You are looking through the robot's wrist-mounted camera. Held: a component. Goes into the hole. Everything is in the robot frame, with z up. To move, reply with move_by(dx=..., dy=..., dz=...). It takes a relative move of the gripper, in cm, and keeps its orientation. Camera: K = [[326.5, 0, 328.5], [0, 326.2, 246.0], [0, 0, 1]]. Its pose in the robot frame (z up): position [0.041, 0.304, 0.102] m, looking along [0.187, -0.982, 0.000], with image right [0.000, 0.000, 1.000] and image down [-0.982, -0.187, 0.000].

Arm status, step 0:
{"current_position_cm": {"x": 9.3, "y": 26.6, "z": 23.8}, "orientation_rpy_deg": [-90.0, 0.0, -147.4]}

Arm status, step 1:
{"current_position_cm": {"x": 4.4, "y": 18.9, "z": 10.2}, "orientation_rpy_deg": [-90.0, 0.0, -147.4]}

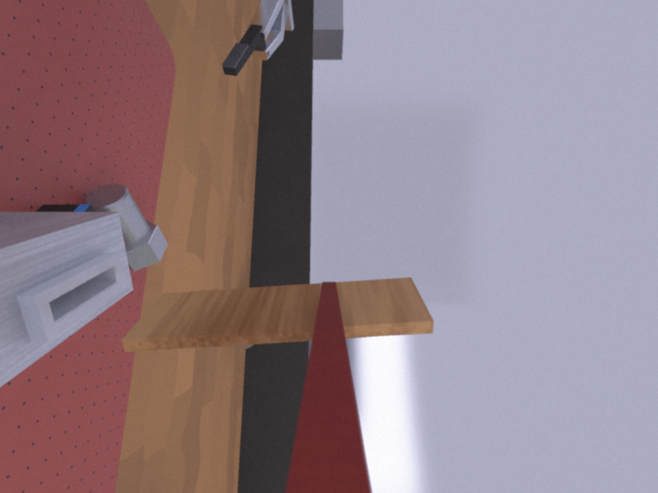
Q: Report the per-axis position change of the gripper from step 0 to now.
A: {"x": -4.9, "y": -7.7, "z": -13.6}

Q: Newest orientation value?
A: [-90.0, 0.0, -147.4]

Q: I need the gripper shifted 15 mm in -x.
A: move_by(dx=-1.5, dy=0.0, dz=0.0)
